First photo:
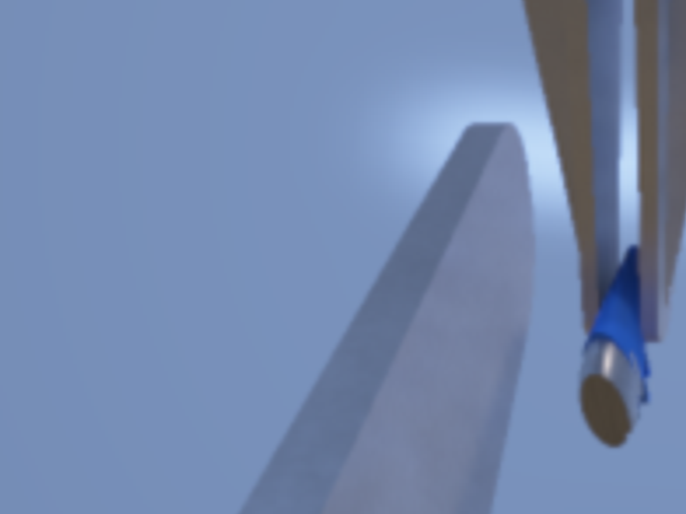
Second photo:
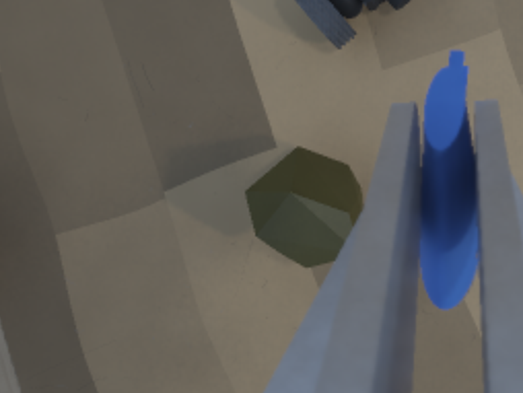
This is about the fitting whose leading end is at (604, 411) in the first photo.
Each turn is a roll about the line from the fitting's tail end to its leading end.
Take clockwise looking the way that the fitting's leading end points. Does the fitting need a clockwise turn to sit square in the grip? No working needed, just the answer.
no
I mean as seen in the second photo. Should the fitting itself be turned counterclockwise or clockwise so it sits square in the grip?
counterclockwise
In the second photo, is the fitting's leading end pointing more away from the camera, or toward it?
away
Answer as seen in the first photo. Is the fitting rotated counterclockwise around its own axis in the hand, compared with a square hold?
yes
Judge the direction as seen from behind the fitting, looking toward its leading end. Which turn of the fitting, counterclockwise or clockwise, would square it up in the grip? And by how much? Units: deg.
counterclockwise, 5 degrees
